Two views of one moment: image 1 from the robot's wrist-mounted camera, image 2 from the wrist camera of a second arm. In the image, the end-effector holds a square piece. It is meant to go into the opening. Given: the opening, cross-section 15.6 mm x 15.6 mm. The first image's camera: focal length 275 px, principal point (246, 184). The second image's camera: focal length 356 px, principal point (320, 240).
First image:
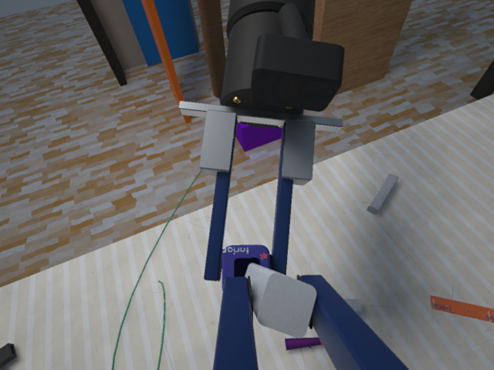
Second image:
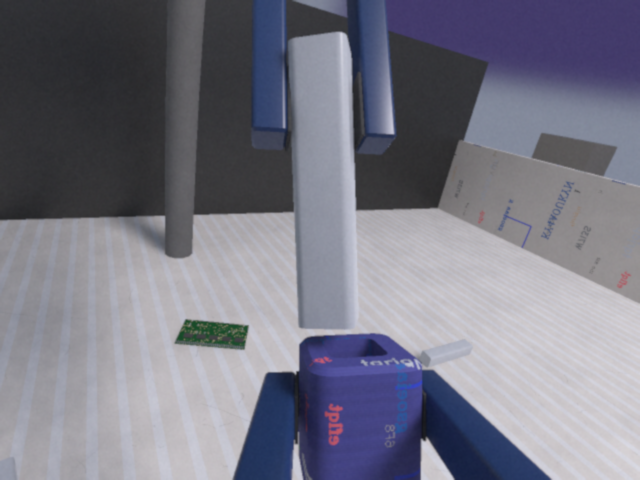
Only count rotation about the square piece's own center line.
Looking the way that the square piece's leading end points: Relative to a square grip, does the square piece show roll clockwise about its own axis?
yes

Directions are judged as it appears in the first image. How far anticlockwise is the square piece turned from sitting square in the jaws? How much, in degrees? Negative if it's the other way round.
-21

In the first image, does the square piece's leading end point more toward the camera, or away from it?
away
